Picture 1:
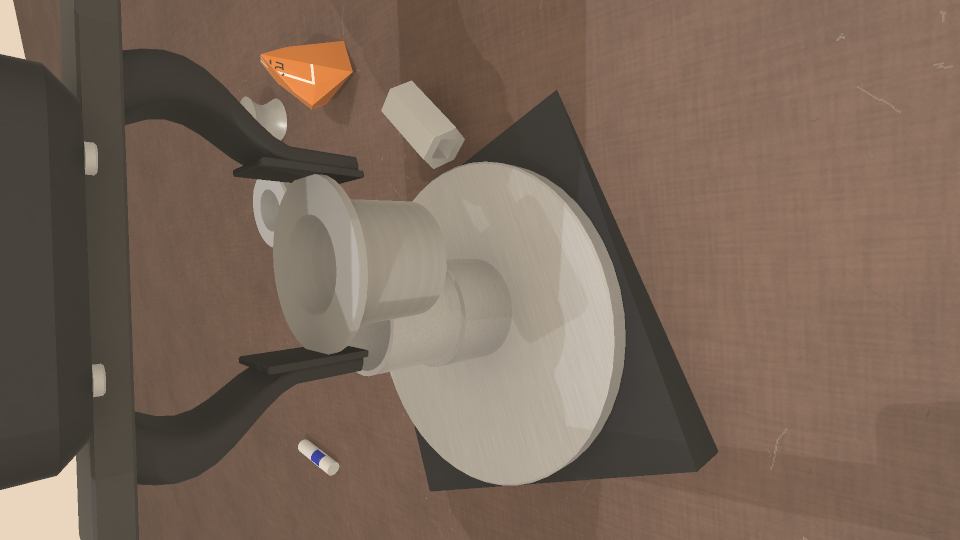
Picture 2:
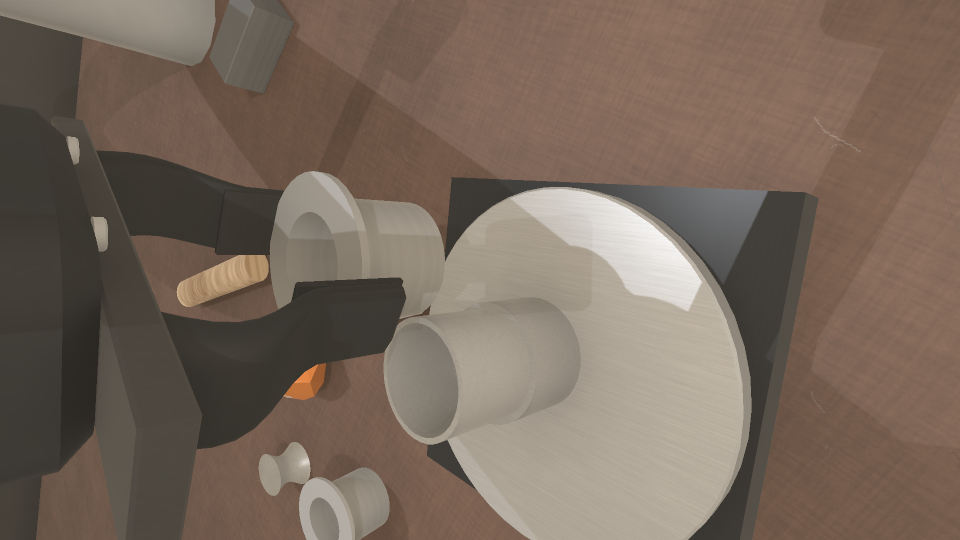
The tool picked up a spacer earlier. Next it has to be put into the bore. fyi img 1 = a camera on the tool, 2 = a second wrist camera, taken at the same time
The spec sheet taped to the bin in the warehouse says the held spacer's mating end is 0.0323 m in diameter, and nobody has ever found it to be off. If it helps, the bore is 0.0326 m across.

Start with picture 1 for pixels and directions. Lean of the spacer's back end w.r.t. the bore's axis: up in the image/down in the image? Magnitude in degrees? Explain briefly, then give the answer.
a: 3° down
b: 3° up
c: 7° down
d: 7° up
Leading end at (408, 258)
20 mm back along its center line: (345, 263)
If it were straight, that would be at (345, 259)
The difference has a component of 3.6 px down in the image
At about 3.92 px/mm, that's 3.6 / 3.92 = 0.9 mm
Its back end leans asin(0.9 / 20) = 3° that way, so its leading end points up in the image
Final answer: a
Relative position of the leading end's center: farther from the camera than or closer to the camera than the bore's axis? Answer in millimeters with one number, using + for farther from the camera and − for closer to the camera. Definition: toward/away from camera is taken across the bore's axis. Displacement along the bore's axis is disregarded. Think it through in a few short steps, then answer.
Picture 1: leading end at (408, 258), bore at (361, 321)
Picture 2: leading end at (405, 259), bore at (419, 379)
Let g be the gap along the axis, d the offset away from picture 1's camera, and s the offset downward in picture 1
s ≈ -18.1 mm
In picture 1 it looks -14.7 mm out along the axis: 0.86 g + 0.52 d + 0.03 s = -14.7
In picture 2 it looks -33.9 mm across the axis (down is positive): 0.72 d + 0.69 s = -33.9
Solving: g = 1.5 mm, d = -29.7 mm
Final answer: -29.7
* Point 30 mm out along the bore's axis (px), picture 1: (269, 332)
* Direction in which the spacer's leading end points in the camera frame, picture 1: [0.70, -0.07, 0.71]
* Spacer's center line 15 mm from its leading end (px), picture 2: (361, 261)
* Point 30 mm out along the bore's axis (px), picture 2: (320, 404)
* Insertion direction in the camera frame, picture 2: [0.70, -0.03, 0.71]
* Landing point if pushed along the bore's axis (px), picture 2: (410, 259)
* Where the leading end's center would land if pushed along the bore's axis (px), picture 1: (413, 258)
